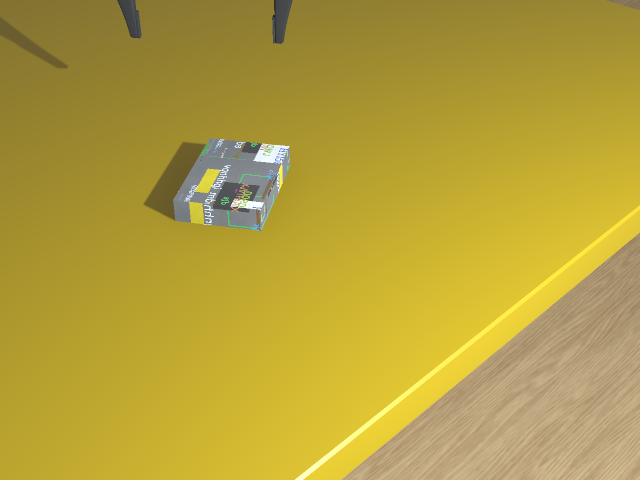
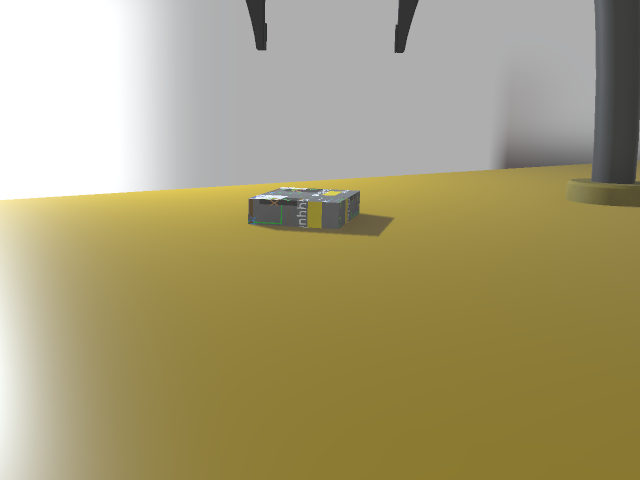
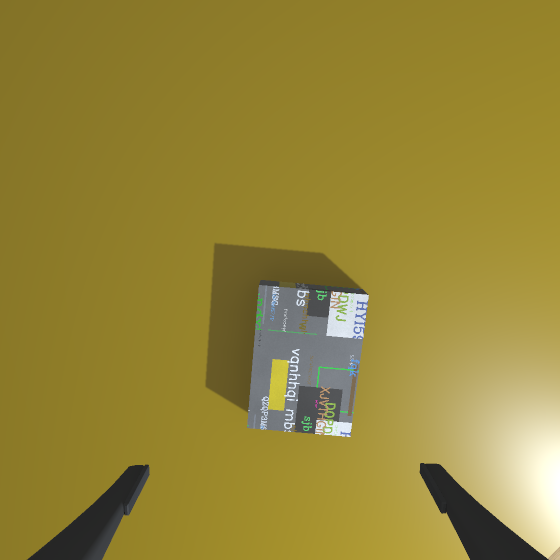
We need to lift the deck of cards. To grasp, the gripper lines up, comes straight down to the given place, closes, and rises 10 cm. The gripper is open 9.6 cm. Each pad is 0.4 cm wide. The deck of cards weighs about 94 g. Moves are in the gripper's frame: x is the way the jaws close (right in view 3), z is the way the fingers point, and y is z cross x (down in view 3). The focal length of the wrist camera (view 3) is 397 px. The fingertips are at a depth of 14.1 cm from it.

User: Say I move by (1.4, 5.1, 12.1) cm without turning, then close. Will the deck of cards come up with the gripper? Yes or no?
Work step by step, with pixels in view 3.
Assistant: Open fingertips: (233, 424) and (375, 423)
Their height above the table: 0.6 cm
Way in: clear.
The fingers overlap it by 1.3 cm from their tips.
They only catch its edge, so the first finger pushes it aside.
Answer: No

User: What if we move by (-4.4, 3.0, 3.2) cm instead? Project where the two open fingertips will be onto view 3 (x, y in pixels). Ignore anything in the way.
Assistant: (81, 485) and (294, 484)

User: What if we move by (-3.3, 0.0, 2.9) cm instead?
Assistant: (93, 426) and (317, 425)

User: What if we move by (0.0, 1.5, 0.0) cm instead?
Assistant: (152, 506) and (417, 505)

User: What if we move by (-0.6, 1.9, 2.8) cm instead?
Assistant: (160, 468) and (381, 467)

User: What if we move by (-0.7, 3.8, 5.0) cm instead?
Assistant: (174, 473) and (367, 472)

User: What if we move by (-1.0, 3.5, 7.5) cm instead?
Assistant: (179, 440) and (351, 439)

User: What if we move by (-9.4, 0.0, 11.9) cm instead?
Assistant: (65, 354) and (212, 353)

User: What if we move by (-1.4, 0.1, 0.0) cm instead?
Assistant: (109, 472) and (379, 470)
